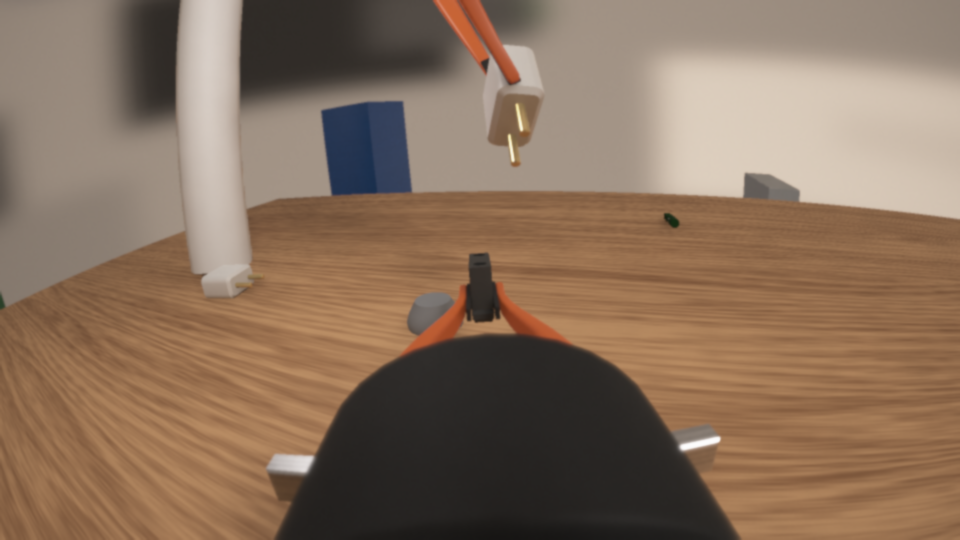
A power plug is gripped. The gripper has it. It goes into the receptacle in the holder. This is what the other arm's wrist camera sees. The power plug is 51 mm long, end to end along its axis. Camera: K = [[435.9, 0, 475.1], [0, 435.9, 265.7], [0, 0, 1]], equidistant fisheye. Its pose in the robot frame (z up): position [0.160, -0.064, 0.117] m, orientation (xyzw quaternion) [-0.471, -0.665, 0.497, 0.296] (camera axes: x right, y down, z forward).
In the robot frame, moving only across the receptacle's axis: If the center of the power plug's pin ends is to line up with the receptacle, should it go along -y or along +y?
-y
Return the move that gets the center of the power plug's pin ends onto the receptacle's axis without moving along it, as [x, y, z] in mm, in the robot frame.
[7.9, -18.4, 0.1]
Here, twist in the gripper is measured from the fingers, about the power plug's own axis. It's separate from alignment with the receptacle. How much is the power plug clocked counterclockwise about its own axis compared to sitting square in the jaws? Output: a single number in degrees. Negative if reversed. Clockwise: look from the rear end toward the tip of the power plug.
14
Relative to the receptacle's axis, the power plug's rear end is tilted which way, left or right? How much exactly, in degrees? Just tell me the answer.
Left, 2°
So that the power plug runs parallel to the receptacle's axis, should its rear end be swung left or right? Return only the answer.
Right
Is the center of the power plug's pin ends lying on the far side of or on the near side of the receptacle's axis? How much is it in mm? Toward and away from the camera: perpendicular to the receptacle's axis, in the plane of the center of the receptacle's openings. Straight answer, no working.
Far side, 1.1 mm
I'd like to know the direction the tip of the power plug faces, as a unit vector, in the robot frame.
[0.66, 0.28, -0.70]
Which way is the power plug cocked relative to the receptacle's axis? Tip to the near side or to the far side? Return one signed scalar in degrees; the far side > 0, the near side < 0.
-39
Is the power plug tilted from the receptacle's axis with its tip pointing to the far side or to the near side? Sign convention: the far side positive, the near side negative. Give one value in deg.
-39
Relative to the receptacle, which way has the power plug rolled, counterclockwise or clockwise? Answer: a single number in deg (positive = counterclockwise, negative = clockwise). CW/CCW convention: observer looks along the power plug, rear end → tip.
9
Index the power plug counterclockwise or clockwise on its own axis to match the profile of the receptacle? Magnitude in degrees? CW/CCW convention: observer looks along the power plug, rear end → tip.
Clockwise, 9°
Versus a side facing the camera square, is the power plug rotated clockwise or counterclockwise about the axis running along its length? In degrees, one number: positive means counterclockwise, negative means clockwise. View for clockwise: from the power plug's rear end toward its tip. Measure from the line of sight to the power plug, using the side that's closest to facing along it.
18
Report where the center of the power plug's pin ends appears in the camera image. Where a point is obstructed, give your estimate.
(520, 150)
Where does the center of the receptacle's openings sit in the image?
(479, 259)
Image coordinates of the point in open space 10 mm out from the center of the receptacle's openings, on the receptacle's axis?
(477, 235)
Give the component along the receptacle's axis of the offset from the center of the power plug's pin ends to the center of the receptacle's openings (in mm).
44.5 mm
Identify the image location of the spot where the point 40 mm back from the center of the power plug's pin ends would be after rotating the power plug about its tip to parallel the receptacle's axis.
(513, 56)
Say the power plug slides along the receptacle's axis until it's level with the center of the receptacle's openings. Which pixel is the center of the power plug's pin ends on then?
(526, 255)
